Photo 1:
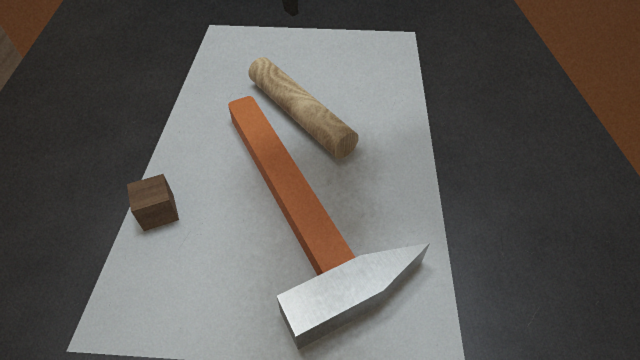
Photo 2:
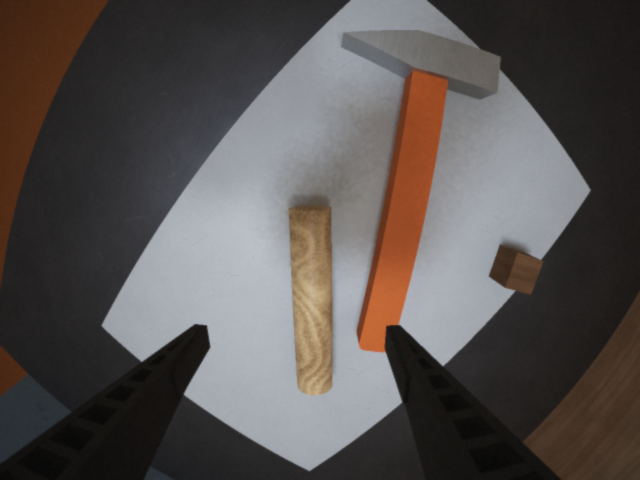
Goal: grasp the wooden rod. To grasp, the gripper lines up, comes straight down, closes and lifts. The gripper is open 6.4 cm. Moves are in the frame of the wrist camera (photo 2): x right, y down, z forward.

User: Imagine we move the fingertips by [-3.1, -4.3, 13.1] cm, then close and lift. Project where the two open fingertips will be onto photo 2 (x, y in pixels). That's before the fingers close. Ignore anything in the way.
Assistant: [226, 229] and [309, 228]

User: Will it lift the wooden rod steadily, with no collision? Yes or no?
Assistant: No

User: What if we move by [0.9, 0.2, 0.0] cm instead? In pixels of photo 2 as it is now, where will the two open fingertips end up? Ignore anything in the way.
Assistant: [231, 342] and [408, 340]

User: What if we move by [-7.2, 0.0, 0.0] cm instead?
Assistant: [65, 319] and [188, 333]

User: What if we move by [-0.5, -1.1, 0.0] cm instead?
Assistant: [194, 307] and [371, 308]

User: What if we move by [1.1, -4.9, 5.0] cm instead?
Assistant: [260, 213] and [388, 211]

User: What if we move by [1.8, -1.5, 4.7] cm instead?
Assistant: [273, 281] and [402, 279]

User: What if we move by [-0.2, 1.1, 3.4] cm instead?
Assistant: [228, 337] and [365, 338]

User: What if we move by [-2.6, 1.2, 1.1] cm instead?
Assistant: [162, 350] and [311, 358]
